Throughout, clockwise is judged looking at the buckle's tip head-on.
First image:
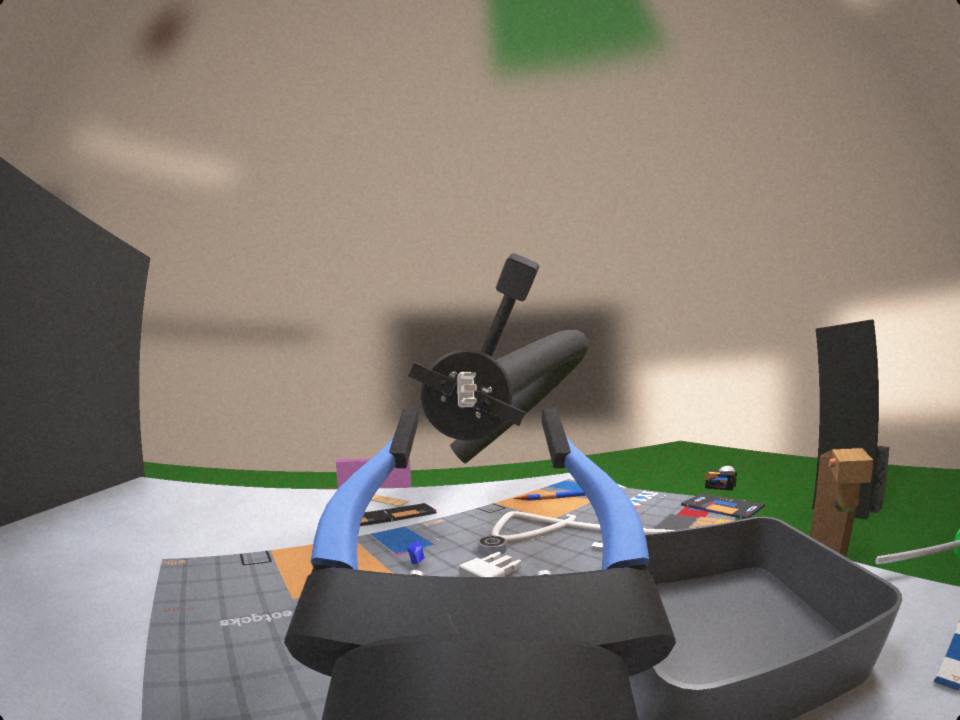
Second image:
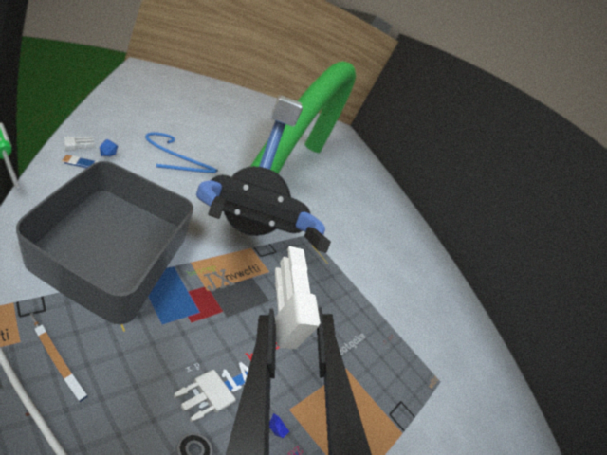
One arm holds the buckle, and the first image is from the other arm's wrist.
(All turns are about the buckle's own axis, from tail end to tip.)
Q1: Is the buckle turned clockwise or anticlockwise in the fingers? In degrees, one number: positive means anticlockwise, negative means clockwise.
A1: 26.2

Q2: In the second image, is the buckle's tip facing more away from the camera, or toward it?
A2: Away
